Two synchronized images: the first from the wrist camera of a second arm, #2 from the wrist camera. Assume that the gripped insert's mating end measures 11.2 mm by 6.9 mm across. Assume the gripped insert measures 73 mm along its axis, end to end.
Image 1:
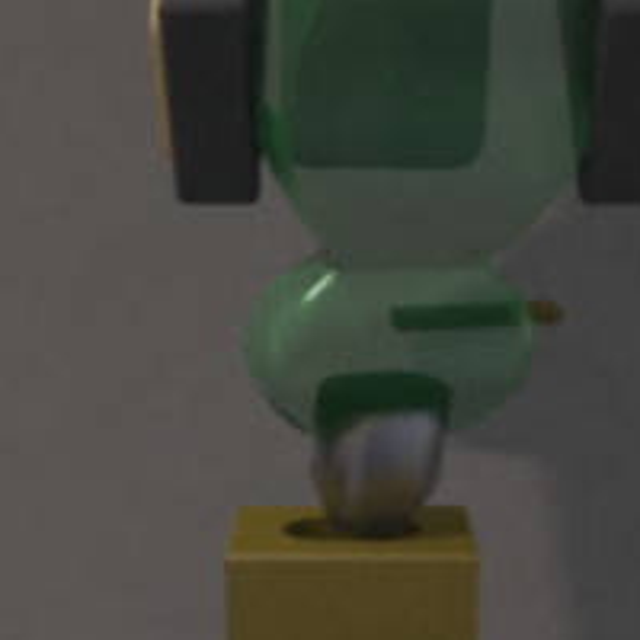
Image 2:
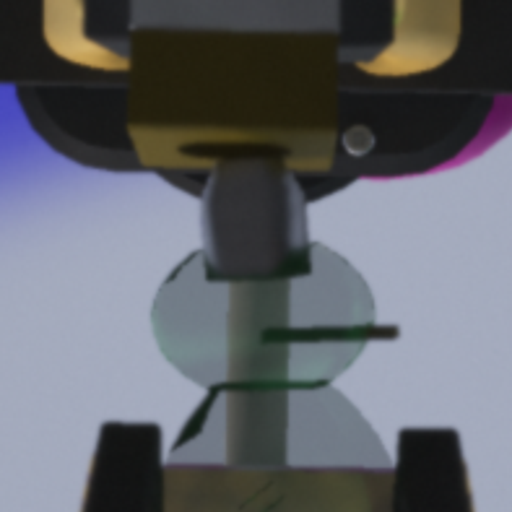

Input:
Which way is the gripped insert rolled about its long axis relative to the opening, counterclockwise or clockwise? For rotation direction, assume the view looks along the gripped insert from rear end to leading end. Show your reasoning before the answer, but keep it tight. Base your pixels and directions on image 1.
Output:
Across its leading end, its midline runs from (330, 523) to (407, 516)
Matched to the opening, that would run from (328, 516) to (409, 523)
So it's rolled about 20° counterclockwise
Final answer: counterclockwise
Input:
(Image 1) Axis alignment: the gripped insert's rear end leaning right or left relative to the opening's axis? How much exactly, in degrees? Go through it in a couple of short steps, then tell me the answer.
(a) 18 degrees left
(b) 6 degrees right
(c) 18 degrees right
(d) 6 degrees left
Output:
Leading end at (369, 520)
30 mm back along its center line: (412, 176)
If it were straight, that would be at (370, 153)
The difference has a component of 40.5 px right
At about 12.98 px/mm, that's 40.5 / 12.98 = 3.1 mm
Its rear end leans asin(3.1 / 30) = 6° that way, so its leading end points left
Final answer: b
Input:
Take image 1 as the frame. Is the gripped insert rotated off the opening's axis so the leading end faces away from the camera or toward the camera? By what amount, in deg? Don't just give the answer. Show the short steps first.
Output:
If it were straight, the gripped insert would be seen about 75° from end-on
It's seen about 60° from end-on
Its rear end leans 75 - 60 = 15° toward the camera, so its leading end points away from the camera
Final answer: away, 15 degrees
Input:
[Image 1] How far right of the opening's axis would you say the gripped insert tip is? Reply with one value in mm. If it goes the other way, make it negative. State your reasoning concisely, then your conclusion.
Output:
Leading end at (369, 520), opening at (352, 528)
Gap along the axis ≈ 0.8 mm
Pushed straight in, it lands at (369, 528)
Its miss has a component of 17.1 px right
Scale that way ≈ 11.94 px/mm
Offset = 17.1 / 11.94 = 1.4 mm
Final answer: 1.4
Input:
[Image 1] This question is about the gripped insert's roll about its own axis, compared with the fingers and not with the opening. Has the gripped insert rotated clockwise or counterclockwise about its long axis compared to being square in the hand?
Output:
counterclockwise
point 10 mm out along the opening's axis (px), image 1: (352, 411)
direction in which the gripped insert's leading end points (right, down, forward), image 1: [-0.10, 0.85, 0.51]
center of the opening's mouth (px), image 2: (234, 151)
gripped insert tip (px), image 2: (248, 158)
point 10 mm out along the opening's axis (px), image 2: (232, 248)
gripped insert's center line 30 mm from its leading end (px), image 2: (273, 447)
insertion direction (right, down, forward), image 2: [0.02, -0.99, 0.16]
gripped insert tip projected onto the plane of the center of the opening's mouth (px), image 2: (248, 151)
